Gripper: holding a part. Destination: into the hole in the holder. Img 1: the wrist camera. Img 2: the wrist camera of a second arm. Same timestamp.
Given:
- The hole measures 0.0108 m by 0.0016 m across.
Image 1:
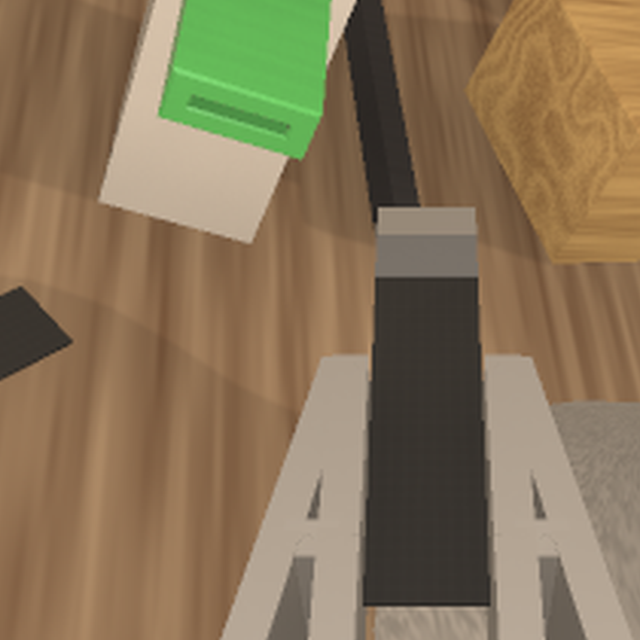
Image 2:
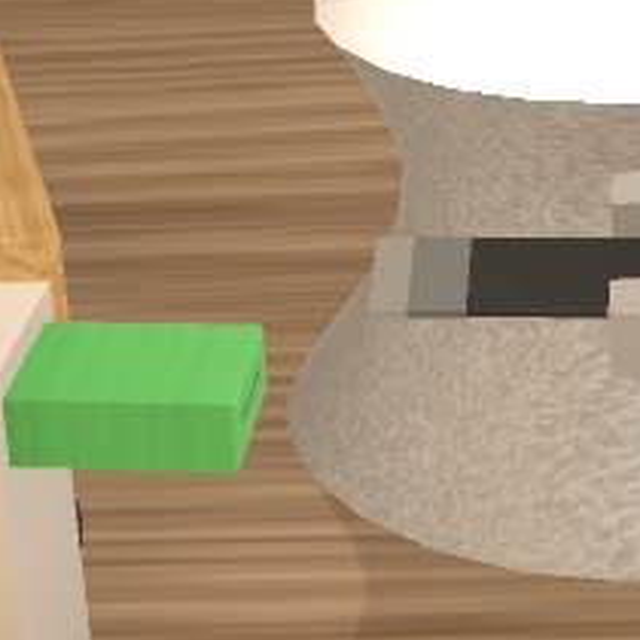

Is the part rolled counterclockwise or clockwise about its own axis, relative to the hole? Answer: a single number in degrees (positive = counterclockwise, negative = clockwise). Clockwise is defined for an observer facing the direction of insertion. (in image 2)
23
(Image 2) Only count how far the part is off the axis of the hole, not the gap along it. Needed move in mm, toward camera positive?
16.8 mm
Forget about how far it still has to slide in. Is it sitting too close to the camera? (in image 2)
No
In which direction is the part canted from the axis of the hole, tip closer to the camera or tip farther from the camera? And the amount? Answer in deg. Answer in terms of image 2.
Farther, 1 deg
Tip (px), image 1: x=426, y=211
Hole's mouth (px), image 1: x=239, y=117
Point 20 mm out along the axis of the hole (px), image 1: x=219, y=251
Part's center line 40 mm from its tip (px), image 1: x=426, y=537
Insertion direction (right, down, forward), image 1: [-0.01, -0.76, 0.65]
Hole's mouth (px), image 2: x=252, y=396
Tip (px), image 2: x=372, y=277
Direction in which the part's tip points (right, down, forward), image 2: [-0.99, 0.00, 0.16]
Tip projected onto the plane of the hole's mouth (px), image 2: x=282, y=276
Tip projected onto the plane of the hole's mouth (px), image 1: x=426, y=152
